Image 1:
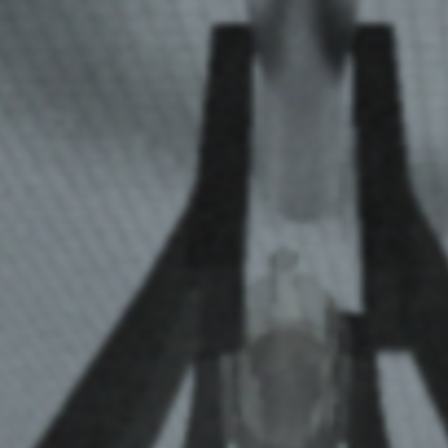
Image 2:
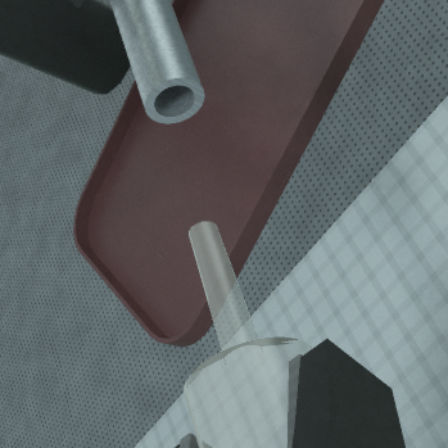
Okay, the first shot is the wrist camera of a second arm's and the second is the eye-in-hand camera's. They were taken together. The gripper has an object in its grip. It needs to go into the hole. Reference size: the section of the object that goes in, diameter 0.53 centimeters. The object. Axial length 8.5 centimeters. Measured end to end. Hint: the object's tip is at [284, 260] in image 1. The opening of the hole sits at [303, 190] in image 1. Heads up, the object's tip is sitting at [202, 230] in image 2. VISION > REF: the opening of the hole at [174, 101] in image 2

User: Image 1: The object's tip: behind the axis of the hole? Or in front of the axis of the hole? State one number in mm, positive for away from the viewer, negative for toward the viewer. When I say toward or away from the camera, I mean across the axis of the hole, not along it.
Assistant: 0.2
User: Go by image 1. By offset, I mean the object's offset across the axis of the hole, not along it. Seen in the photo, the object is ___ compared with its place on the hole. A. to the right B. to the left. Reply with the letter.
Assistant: B
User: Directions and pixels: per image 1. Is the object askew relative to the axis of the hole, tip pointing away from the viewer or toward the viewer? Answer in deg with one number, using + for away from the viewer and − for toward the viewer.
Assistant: 1
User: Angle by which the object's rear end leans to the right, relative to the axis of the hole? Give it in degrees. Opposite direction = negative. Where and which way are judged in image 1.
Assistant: 0
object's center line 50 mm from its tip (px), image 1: [287, 374]
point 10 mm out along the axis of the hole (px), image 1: [303, 221]
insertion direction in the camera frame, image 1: [0.00, -0.60, -0.80]
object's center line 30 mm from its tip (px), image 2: [262, 411]
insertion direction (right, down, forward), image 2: [-0.27, -0.80, 0.53]
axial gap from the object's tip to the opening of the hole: 24.0 mm
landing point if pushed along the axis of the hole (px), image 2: [163, 113]
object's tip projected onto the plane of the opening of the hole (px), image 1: [282, 189]
